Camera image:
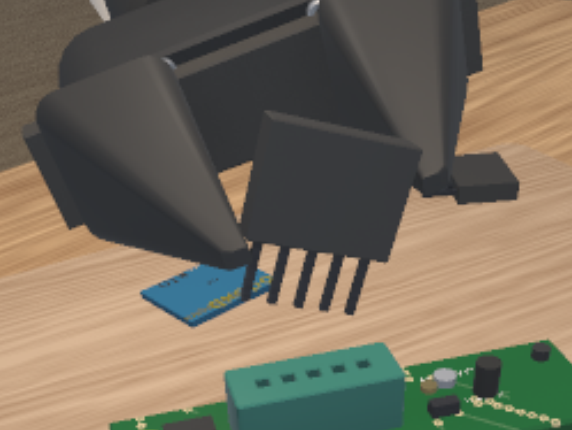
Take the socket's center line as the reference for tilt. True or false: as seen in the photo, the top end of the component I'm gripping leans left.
False
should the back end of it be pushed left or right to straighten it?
left
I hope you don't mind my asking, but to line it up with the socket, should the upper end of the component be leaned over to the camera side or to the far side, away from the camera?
Camera side
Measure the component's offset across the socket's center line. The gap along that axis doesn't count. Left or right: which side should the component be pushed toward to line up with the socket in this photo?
right
